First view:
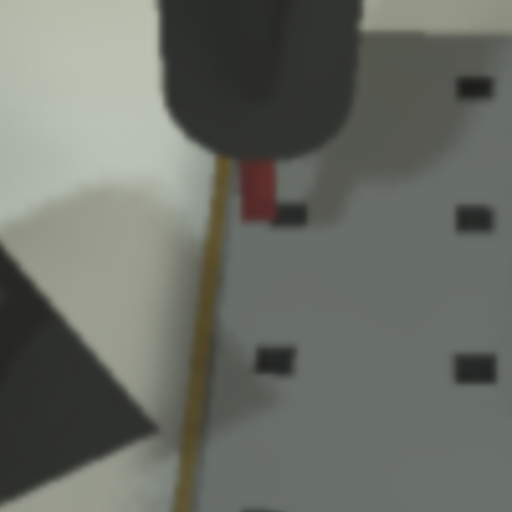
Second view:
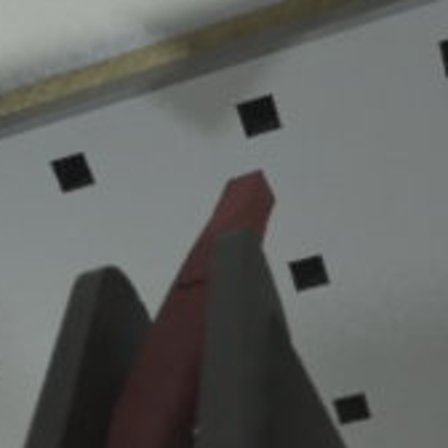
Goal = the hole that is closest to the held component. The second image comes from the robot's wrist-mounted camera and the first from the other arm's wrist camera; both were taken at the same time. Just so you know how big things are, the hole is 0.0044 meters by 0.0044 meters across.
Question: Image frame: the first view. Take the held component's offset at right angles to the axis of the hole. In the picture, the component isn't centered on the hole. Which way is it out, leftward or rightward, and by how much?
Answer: Leftward, 1.4 mm
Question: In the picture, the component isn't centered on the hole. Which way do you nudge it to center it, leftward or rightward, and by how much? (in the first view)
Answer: Rightward, 1.4 mm
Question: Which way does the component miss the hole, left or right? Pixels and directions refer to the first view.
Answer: left
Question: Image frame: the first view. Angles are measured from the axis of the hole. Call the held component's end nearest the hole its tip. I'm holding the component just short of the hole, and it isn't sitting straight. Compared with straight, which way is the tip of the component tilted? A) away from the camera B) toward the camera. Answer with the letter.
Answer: A
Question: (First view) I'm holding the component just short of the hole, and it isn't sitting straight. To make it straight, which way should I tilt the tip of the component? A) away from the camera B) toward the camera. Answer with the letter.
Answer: B
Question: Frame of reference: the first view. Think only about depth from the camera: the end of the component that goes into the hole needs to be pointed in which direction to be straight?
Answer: Toward the camera
